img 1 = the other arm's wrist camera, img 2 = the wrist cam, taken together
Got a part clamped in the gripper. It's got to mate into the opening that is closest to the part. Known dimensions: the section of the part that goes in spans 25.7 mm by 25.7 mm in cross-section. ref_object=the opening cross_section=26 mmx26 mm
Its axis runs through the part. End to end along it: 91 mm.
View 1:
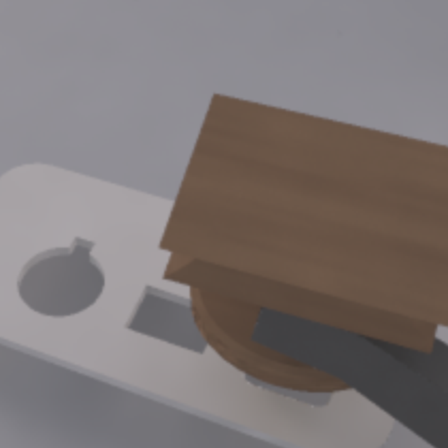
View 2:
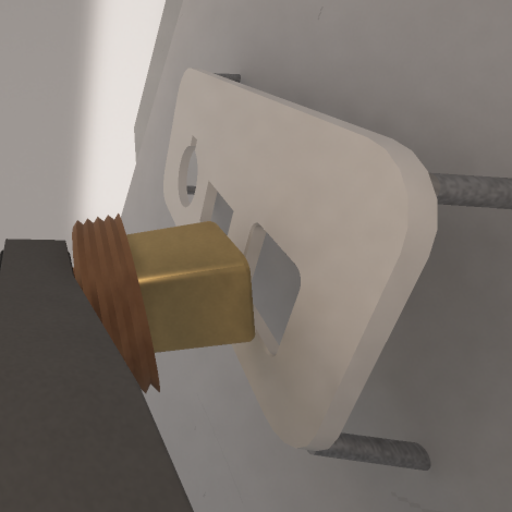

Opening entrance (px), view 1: (296, 359)
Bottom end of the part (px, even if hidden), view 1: (288, 344)
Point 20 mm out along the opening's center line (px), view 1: (304, 321)
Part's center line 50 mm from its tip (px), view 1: (304, 279)
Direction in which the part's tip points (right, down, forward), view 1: [0.12, 0.36, 0.92]
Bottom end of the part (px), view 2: (232, 276)
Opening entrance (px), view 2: (262, 285)
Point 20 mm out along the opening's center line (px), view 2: (185, 278)
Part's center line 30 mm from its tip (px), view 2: (124, 291)
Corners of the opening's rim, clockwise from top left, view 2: (254, 220), (302, 275), (272, 360), (233, 292)
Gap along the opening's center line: 6.6 mm
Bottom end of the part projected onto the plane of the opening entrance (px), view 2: (257, 278)
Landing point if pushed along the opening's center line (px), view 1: (286, 356)

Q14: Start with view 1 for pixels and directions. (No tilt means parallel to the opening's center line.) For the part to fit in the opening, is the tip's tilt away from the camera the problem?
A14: Yes

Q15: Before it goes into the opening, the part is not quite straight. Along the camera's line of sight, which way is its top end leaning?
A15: Toward the camera

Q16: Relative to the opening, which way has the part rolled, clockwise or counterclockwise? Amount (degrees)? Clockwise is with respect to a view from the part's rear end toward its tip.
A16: Counterclockwise, 4 deg

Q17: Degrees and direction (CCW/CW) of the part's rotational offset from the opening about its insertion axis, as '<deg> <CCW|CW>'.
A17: 4 CCW

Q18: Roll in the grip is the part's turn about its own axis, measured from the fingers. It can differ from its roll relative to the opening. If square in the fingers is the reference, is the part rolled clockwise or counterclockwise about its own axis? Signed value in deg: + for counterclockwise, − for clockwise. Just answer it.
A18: 0

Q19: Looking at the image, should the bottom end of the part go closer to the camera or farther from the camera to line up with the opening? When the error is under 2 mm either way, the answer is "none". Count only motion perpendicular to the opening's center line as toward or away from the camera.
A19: none

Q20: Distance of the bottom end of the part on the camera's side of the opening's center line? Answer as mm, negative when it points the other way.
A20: -0.3

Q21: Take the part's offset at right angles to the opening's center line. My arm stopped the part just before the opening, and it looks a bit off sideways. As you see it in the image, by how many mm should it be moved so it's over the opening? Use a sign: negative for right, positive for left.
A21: -3.1 mm

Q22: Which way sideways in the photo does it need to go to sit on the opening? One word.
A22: right
